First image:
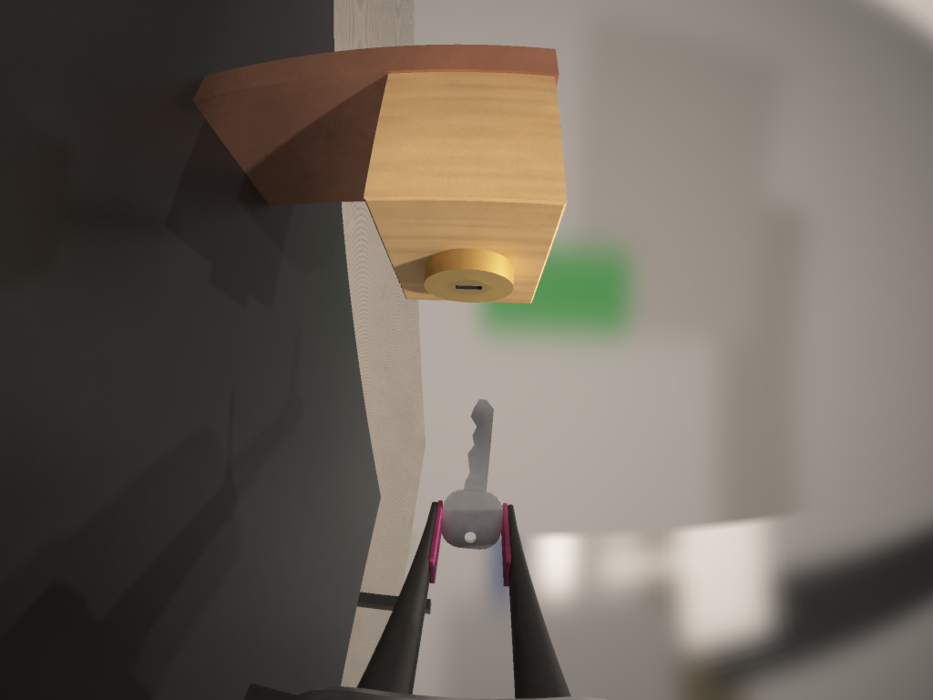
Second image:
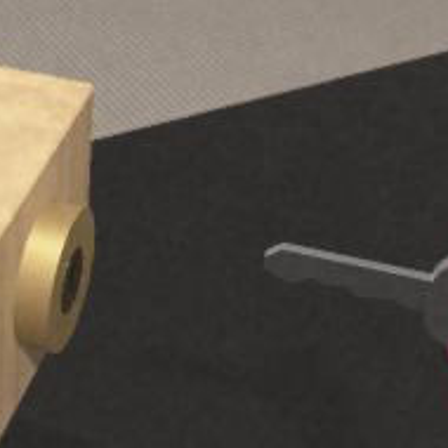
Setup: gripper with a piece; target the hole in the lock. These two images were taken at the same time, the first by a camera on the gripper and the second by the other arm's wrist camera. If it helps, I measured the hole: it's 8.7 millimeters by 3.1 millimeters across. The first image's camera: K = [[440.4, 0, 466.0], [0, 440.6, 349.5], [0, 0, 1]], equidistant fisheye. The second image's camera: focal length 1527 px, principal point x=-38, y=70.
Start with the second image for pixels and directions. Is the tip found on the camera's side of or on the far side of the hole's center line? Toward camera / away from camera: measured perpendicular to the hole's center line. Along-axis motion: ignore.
Far side

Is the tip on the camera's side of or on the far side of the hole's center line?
Far side

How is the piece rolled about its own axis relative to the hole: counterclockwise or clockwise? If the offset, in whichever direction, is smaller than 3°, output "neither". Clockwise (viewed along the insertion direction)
neither

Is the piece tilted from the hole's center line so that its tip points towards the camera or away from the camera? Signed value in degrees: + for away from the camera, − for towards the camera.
-5.6

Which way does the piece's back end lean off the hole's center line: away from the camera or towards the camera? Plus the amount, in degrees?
Away, 5.6°

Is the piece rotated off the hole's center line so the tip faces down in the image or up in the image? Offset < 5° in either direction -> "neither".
neither

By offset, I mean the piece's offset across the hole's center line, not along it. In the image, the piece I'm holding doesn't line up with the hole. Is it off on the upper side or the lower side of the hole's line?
upper

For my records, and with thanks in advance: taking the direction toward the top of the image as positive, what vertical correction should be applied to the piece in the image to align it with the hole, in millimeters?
-13 mm

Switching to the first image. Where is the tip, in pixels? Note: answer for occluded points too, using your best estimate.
x=482, y=399

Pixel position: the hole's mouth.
x=468, y=287

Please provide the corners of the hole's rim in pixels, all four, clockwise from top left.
x=455, y=285, x=481, y=286, x=481, y=289, x=455, y=288

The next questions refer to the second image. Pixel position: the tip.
x=264, y=258

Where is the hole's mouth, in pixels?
x=72, y=280

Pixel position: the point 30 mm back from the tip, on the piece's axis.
x=420, y=292

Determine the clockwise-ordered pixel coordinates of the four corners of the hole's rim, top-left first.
x=75, y=258, x=73, y=292, x=68, y=301, x=70, y=267

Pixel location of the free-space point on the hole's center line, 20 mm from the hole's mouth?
x=169, y=304

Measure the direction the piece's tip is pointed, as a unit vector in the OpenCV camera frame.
[-0.96, -0.19, 0.23]

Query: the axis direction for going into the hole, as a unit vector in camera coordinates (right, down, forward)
[-0.93, -0.19, 0.32]

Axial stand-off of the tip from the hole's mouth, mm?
35 mm

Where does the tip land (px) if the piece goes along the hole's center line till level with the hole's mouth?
x=93, y=219

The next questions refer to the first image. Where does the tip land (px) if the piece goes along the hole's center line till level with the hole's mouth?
x=486, y=301

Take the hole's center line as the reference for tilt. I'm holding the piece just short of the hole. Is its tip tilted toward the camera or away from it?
Toward the camera.

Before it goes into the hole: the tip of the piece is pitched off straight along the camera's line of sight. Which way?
Toward the lens
